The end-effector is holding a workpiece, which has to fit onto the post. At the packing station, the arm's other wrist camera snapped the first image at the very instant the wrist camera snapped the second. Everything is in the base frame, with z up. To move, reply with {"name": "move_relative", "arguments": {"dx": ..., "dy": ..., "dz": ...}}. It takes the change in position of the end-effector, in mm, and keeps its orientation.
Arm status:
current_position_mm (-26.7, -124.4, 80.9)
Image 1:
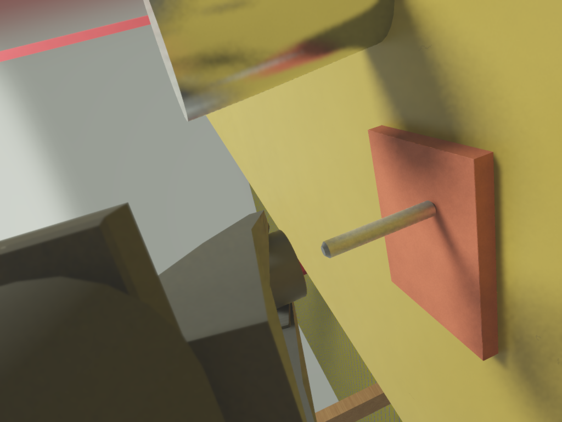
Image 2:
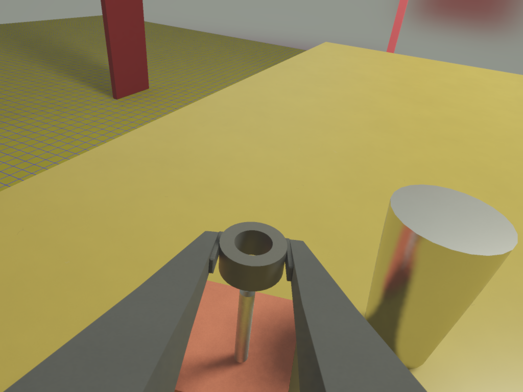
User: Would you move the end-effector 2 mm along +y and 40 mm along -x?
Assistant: {"name": "move_relative", "arguments": {"dx": -40.0, "dy": 2.0, "dz": 0.0}}
